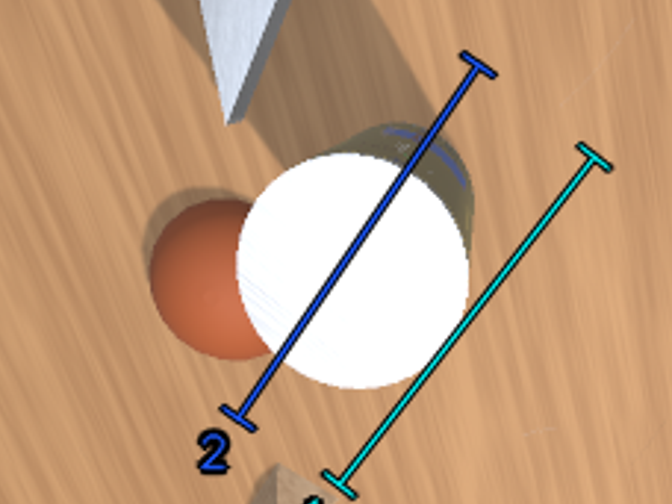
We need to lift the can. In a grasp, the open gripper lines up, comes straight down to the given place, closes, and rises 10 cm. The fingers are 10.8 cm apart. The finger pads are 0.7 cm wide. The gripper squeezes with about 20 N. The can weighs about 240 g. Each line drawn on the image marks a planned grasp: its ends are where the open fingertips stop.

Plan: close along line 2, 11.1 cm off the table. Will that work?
Yes
